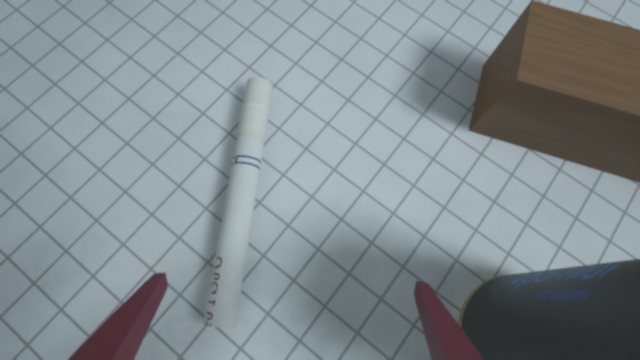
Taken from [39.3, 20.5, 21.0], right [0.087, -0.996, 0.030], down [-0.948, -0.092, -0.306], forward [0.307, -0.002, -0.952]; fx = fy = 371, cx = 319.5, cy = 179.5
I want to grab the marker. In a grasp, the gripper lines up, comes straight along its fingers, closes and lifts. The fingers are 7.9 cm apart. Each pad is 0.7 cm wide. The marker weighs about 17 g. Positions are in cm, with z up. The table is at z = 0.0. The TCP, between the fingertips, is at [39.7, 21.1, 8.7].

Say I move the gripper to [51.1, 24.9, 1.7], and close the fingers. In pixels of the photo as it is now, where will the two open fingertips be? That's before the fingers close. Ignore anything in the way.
[186, 79] and [320, 85]

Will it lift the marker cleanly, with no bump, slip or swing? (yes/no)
no
